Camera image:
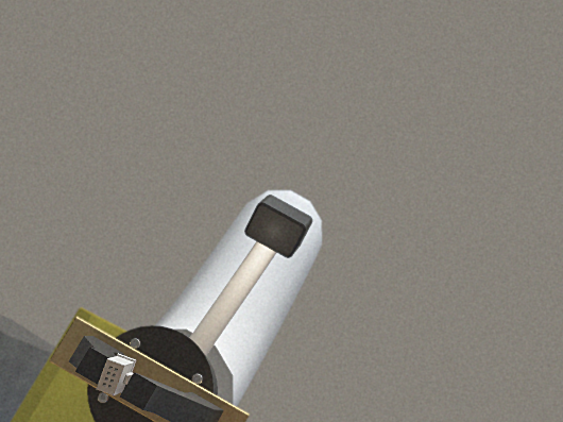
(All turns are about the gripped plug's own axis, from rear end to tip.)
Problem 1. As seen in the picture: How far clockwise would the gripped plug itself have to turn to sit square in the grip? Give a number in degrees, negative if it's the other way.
9

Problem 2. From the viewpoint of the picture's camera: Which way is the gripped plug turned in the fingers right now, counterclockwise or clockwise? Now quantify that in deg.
9° counterclockwise

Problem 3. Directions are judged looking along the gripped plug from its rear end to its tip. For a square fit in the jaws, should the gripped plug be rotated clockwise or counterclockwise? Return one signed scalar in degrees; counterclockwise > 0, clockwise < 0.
9
